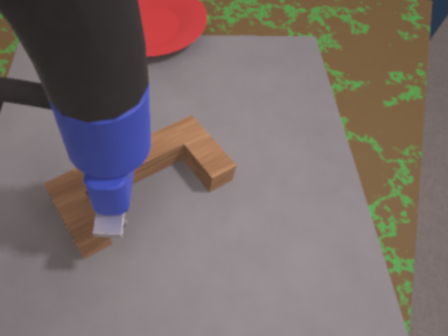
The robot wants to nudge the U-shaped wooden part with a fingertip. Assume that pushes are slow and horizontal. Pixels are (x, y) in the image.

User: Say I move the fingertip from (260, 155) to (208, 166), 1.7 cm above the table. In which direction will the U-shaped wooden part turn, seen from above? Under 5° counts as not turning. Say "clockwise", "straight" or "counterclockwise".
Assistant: straight
